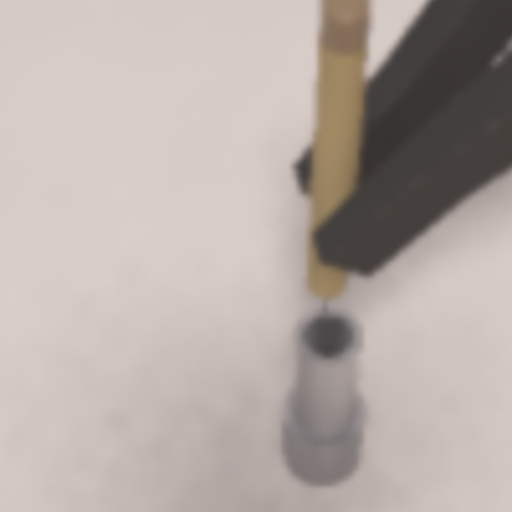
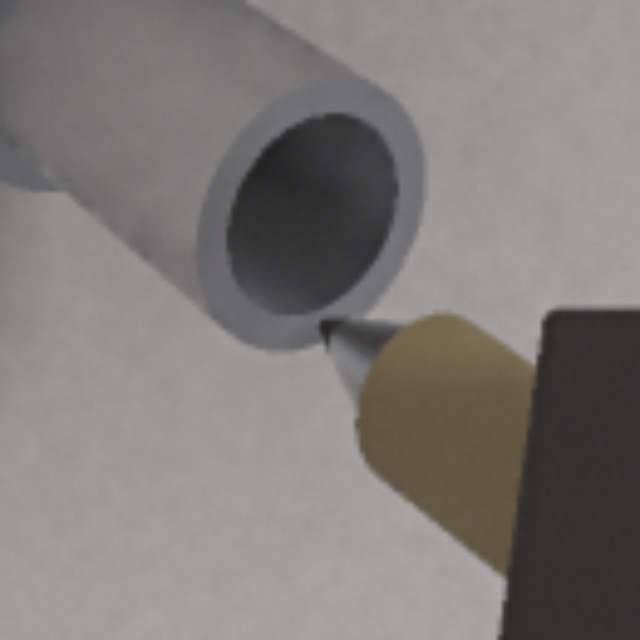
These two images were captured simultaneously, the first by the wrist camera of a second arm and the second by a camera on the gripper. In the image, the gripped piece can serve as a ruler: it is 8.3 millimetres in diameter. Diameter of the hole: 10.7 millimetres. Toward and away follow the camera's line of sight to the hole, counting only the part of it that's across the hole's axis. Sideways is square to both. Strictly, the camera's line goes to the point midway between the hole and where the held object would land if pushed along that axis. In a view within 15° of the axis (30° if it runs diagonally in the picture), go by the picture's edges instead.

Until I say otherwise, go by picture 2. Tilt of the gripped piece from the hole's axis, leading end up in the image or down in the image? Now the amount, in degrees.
Down, 1°
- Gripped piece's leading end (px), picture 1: (324, 309)
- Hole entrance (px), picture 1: (328, 335)
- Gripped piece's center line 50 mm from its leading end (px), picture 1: (334, 168)
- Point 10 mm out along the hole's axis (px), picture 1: (330, 309)
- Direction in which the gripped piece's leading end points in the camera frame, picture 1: [0.00, 0.50, 0.87]
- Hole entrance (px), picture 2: (314, 213)
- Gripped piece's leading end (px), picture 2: (324, 324)
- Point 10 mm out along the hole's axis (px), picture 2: (405, 281)
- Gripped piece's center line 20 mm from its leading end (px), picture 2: (520, 468)
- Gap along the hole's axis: 2 mm
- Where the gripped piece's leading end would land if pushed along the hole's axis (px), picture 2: (311, 314)
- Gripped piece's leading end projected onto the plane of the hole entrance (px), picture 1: (324, 313)
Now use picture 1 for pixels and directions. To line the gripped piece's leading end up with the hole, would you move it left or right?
Right
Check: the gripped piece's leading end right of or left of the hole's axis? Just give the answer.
Left
